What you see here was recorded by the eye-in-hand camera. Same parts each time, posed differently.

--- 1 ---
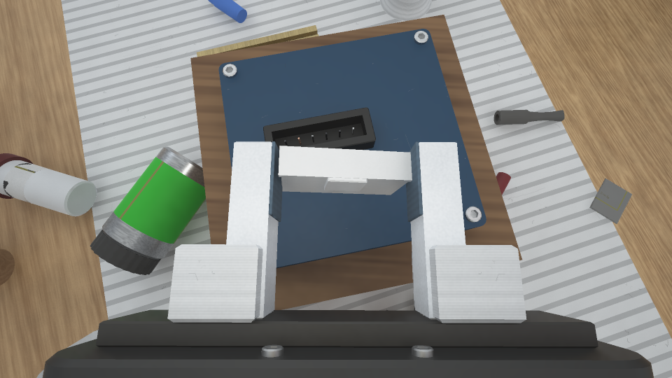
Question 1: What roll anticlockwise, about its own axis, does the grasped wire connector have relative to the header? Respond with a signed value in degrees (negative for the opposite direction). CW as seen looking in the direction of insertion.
-11.3
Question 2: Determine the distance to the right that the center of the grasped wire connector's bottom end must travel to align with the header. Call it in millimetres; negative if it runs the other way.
-5.7
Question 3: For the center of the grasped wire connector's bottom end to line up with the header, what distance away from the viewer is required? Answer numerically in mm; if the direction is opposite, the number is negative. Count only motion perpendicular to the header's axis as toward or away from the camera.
26.2
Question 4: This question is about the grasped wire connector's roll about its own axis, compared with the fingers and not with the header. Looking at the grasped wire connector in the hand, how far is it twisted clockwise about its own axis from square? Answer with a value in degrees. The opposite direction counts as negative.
-0.1
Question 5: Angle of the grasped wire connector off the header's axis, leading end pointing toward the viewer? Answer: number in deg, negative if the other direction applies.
0.4
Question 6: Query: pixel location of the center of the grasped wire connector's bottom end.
(337, 181)
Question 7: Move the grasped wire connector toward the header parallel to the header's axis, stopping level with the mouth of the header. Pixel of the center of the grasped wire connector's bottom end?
(337, 191)
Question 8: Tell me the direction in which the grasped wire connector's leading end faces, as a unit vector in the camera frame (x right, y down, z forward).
[-0.14, 0.24, 0.96]
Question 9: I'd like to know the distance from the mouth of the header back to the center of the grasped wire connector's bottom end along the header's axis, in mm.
16.4

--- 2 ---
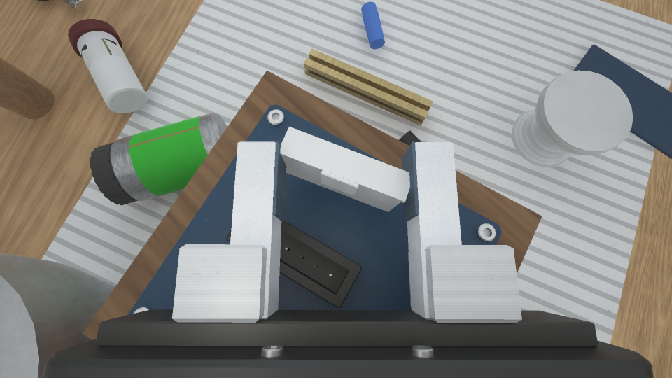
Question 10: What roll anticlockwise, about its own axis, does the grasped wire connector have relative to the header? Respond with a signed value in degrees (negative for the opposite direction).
8.9
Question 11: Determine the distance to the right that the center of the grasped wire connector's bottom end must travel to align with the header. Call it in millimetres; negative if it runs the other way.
-16.8
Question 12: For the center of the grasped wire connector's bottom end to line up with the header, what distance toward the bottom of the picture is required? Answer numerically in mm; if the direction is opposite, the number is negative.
25.2
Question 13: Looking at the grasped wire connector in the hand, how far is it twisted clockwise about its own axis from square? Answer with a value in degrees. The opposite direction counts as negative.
21.0
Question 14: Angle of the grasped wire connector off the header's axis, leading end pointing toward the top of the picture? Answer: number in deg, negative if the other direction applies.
-0.8
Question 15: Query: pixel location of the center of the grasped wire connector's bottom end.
(341, 181)
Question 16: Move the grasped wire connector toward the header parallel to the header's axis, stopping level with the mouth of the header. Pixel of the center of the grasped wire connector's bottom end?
(341, 182)
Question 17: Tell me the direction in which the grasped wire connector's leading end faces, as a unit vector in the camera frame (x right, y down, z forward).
[-0.05, 0.24, 0.97]
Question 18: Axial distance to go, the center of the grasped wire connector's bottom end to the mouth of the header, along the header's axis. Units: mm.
Unclear from nearly end-on: roughly 0 to 9 mm. A look from the side would settle it.

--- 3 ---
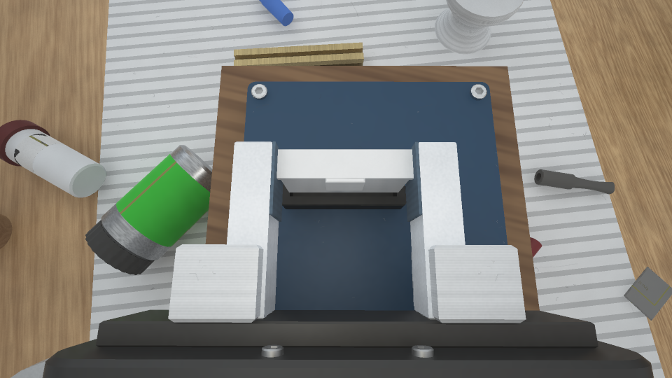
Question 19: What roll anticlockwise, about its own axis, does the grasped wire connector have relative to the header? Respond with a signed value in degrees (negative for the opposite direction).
0.0
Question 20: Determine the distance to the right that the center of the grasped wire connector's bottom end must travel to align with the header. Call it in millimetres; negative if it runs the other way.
0.0
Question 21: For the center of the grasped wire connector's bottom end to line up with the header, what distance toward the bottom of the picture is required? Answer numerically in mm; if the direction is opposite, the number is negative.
0.0
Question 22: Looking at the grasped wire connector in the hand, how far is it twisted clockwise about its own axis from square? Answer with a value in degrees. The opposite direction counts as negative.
0.0
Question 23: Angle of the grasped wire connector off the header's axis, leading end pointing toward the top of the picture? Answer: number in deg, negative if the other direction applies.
0.0
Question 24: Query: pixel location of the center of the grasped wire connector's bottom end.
(343, 181)
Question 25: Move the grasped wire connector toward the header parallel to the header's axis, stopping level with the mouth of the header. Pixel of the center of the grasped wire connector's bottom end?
(343, 184)
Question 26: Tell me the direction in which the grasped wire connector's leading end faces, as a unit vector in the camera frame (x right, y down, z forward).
[0.00, 0.23, 0.97]
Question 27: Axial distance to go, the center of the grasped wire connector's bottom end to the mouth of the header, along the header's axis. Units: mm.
Unclear from nearly end-on: roughly 0 to 12 mm. A look from the side would settle it.

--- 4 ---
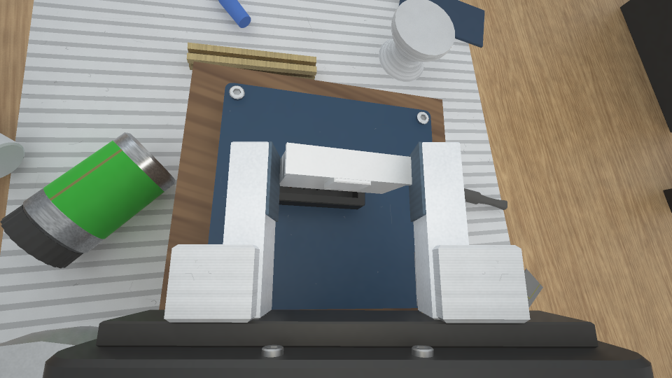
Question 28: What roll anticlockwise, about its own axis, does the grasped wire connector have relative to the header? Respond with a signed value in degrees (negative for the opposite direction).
0.8
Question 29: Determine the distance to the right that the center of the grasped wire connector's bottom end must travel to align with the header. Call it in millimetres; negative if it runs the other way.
-2.7
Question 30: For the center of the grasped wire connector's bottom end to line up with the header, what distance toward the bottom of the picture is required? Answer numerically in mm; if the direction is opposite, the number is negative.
-3.8
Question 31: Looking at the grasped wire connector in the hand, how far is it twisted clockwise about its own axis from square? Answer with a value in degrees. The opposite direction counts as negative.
0.9
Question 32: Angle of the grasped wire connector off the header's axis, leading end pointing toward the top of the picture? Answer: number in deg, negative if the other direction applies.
3.7
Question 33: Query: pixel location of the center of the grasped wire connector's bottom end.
(332, 178)
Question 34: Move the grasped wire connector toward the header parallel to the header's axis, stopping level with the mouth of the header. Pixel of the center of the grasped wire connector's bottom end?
(319, 193)
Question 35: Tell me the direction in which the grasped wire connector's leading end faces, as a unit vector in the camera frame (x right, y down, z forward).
[-0.31, 0.17, 0.94]
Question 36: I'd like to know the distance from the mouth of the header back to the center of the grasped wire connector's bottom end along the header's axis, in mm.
23.3

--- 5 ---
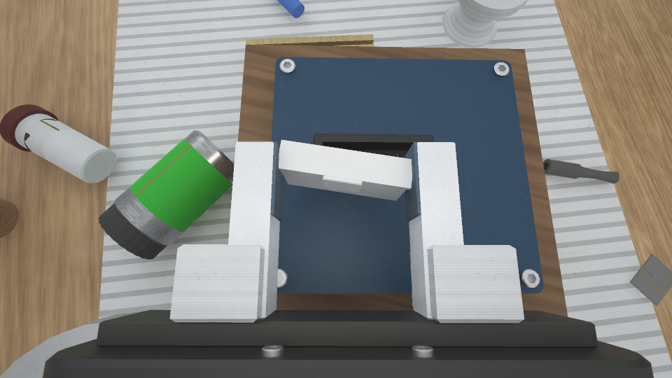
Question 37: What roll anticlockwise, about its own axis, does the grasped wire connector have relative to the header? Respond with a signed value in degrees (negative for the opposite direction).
-8.9
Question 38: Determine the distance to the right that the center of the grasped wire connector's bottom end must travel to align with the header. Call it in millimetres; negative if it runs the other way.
8.1
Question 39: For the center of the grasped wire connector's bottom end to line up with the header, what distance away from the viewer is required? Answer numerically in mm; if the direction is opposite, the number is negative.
14.8
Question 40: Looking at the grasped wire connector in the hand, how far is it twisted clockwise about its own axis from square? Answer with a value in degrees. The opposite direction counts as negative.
8.9
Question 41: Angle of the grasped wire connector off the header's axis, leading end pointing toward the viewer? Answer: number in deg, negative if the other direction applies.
-1.4
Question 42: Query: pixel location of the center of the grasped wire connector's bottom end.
(343, 181)
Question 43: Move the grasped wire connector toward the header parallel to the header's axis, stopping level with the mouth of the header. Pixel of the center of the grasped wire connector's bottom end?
(343, 183)
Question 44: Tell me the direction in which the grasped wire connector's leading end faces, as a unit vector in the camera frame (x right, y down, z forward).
[0.00, 0.23, 0.97]
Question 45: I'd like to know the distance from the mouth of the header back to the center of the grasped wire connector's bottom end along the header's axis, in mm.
3.2

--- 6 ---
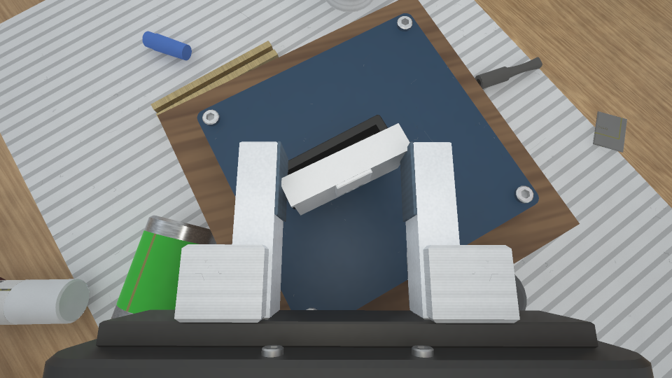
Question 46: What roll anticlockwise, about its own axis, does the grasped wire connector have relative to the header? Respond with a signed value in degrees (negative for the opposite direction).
-2.5
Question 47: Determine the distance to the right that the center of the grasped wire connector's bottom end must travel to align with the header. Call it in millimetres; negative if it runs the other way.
-3.4
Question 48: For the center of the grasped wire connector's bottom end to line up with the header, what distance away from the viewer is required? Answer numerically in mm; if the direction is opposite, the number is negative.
9.3
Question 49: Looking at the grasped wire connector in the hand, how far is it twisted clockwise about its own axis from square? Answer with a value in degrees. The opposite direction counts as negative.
-26.5
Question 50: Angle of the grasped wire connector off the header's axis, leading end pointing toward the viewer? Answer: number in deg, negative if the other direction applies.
0.0
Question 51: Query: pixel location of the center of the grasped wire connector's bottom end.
(344, 181)
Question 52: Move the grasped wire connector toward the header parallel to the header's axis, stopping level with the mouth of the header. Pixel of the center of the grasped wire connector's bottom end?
(344, 182)
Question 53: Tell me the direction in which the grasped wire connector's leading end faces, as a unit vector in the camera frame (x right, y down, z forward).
[0.00, 0.23, 0.97]
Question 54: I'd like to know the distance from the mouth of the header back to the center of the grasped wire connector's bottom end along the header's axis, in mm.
2.2

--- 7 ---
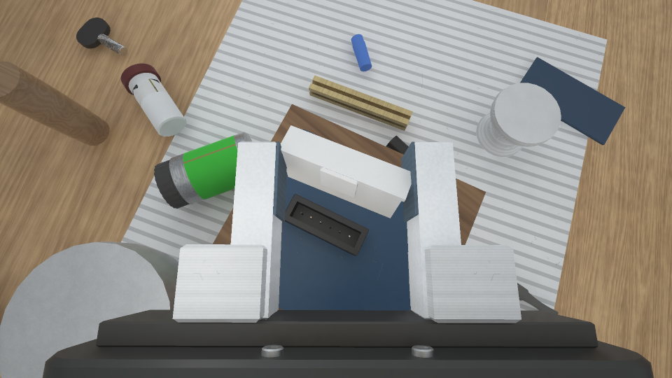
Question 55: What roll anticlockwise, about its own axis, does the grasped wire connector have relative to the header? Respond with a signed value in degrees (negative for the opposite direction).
3.0
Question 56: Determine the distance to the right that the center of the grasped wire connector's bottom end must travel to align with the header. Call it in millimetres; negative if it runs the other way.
-8.5
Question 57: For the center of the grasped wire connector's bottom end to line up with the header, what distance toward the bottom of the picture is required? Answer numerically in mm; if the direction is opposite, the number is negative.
5.0
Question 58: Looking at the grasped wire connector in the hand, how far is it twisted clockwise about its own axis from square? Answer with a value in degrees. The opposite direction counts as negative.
22.9
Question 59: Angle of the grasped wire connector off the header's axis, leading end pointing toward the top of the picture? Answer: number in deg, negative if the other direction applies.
-8.2
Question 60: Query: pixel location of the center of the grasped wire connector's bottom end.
(342, 187)
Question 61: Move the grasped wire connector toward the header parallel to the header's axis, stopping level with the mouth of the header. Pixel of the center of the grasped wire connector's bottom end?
(340, 215)
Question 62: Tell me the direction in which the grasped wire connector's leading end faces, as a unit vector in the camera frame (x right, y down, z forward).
[-0.02, 0.36, 0.93]
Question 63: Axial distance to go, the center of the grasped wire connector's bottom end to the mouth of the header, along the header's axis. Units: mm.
Unclear from nearly end-on: roughly 60 to 79 mm. A look from the side would settle it.

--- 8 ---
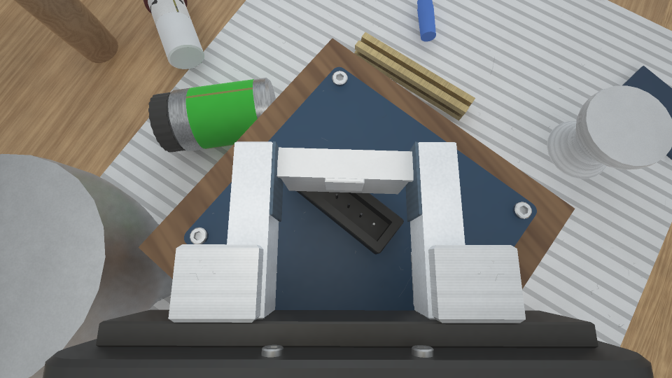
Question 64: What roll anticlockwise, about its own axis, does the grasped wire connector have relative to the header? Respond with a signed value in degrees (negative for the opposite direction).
37.0
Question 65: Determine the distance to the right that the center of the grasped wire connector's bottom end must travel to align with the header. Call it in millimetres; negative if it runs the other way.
-0.2
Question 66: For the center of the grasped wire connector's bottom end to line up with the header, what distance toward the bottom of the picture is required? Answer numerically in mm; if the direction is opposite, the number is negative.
5.1
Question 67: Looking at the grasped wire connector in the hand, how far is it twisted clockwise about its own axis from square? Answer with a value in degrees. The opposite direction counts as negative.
1.8
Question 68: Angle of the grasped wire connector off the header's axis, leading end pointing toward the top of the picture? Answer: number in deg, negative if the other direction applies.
0.0
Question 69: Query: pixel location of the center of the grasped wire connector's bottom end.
(343, 181)
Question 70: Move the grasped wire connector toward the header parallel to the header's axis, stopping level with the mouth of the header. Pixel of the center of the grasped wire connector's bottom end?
(343, 185)
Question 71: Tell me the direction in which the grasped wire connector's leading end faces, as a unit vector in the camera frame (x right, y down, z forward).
[0.00, 0.22, 0.97]
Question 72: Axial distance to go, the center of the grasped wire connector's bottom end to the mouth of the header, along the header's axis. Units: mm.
Unclear from nearly end-on: roughly 2 to 15 mm. A look from the side would settle it.
